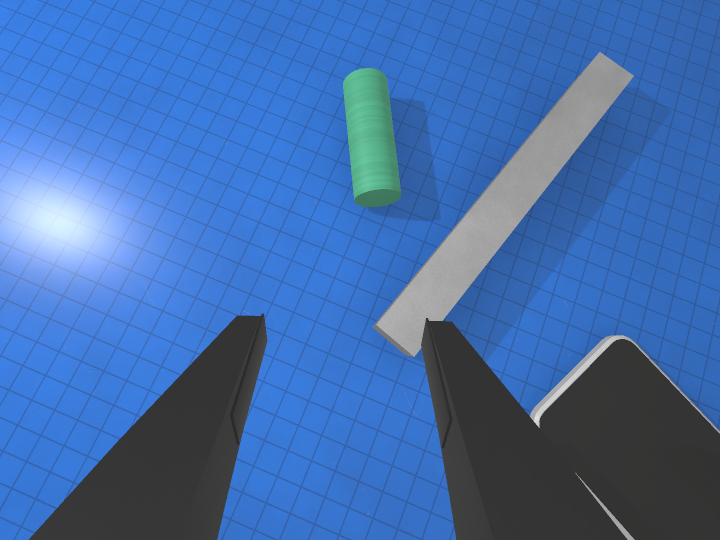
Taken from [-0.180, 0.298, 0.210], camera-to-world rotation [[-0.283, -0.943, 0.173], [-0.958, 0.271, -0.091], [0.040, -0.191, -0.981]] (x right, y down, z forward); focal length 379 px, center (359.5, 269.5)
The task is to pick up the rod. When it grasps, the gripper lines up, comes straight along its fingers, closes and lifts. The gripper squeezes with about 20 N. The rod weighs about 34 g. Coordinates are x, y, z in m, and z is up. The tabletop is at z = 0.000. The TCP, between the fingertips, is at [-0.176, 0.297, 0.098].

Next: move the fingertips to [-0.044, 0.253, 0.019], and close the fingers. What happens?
It's held firmly, and lifts cleanly.

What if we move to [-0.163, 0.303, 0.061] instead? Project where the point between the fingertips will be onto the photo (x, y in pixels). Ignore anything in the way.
[320, 305]

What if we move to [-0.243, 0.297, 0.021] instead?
[385, 476]

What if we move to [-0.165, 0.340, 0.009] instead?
[259, 338]

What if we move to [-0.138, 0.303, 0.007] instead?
[314, 271]
